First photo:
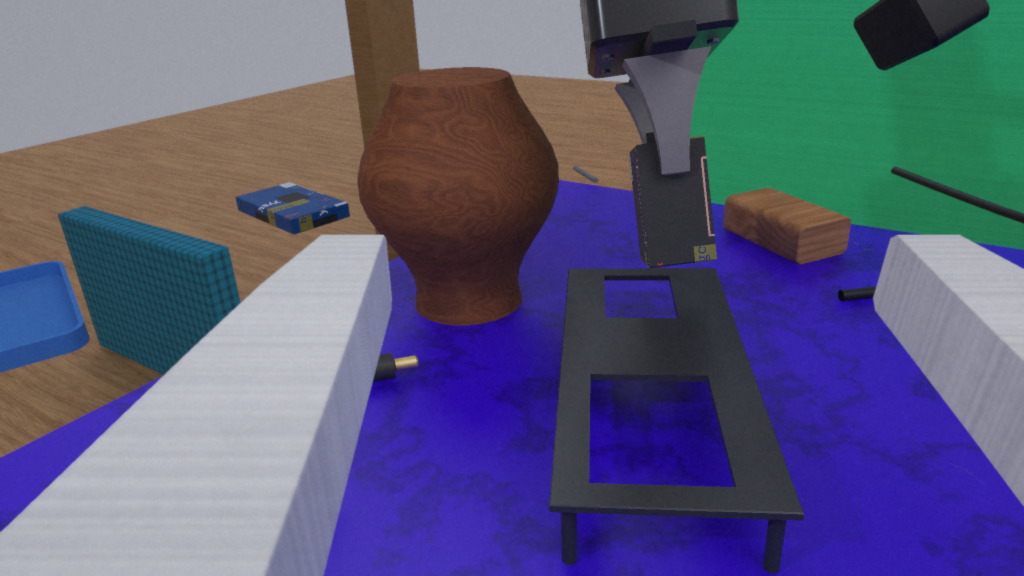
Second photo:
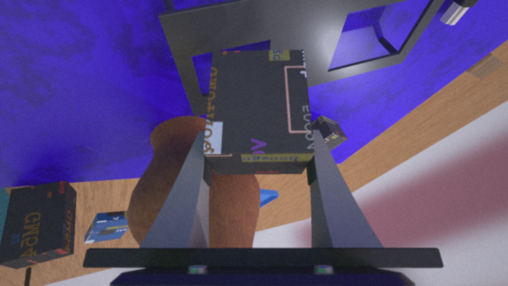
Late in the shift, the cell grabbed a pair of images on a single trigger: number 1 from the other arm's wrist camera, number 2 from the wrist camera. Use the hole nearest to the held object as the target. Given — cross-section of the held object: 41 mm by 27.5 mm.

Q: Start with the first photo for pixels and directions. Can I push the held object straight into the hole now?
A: No. Swing the held object's rear end 8° right and 18° to the near side, pivoting on its leading end. Roll it 3° clockwise, as seen from its rear end. Shift the held object 16 mm left and 6 mm to the far side. Then guide it straight in.
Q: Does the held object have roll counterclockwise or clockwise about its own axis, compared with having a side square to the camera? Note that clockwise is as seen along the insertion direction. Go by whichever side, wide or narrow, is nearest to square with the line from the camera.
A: counterclockwise
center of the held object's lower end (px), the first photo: (676, 260)
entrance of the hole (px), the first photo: (639, 295)
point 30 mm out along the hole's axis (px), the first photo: (640, 234)
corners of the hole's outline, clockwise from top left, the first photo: (604, 275), (669, 275), (678, 317), (605, 317)
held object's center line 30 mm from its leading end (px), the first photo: (669, 192)
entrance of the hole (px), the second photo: (234, 70)
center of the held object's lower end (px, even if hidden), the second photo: (258, 70)
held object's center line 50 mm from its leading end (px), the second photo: (259, 164)
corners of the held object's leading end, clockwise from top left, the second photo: (214, 51), (301, 49), (294, 86), (222, 87)
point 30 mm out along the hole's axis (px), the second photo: (249, 107)
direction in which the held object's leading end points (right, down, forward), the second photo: [0.00, -0.91, 0.41]
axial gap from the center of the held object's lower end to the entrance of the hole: 21 mm
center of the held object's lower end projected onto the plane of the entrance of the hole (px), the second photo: (245, 45)
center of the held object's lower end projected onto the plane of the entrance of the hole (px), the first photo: (674, 302)
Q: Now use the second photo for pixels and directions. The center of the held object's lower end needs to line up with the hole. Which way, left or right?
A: left
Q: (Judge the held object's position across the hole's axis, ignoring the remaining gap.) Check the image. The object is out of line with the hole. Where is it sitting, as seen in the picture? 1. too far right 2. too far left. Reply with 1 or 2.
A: 1
